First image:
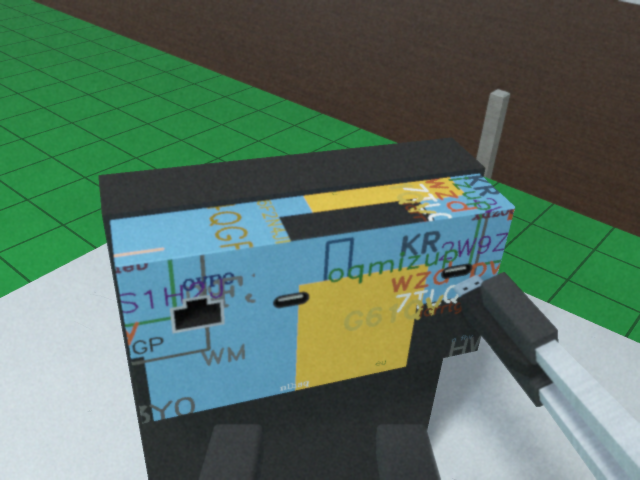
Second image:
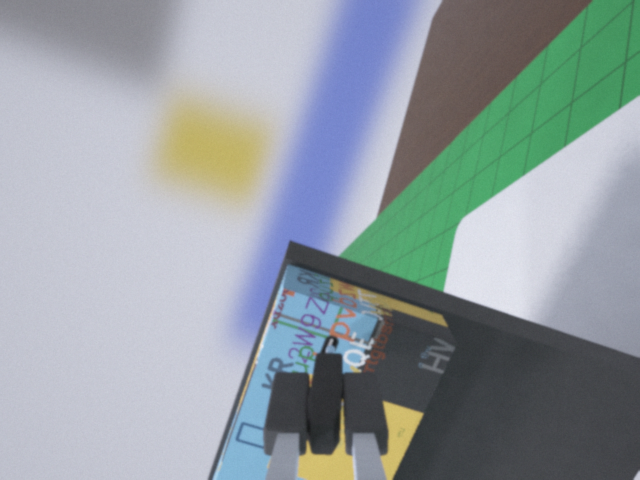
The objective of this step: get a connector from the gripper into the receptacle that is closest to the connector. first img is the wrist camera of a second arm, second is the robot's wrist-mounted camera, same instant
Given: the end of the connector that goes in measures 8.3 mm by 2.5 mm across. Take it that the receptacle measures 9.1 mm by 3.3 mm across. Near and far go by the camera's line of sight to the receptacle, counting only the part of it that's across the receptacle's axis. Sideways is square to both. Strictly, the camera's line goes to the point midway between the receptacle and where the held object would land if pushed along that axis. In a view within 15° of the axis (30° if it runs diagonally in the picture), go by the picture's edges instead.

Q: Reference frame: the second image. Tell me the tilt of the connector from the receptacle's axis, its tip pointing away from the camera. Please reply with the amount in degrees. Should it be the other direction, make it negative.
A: +1
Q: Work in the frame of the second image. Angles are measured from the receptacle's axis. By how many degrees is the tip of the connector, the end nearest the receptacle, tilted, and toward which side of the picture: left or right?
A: 4° to the right
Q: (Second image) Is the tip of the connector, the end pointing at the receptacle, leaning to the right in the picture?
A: Yes
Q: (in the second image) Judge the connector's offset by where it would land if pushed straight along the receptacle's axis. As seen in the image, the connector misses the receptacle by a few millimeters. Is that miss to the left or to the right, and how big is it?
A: To the right, 1 mm
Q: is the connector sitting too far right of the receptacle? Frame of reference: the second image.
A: yes
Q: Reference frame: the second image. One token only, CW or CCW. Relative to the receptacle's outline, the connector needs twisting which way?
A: CW
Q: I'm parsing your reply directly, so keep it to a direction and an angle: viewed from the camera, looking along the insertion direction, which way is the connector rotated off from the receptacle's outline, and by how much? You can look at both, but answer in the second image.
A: counterclockwise 19°
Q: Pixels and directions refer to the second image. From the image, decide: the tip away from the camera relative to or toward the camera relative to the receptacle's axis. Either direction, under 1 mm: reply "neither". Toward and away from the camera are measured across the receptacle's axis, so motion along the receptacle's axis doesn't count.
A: neither
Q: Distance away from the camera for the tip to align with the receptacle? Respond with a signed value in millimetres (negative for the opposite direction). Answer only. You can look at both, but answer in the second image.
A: 0
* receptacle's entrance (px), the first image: (456, 271)
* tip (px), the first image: (465, 282)
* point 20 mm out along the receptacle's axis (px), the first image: (492, 315)
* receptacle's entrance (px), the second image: (328, 349)
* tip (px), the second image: (330, 357)
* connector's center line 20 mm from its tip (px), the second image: (326, 397)
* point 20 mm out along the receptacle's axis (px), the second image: (328, 388)
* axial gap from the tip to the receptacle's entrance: 5 mm
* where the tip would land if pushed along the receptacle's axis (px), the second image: (330, 349)
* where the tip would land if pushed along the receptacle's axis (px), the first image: (457, 272)
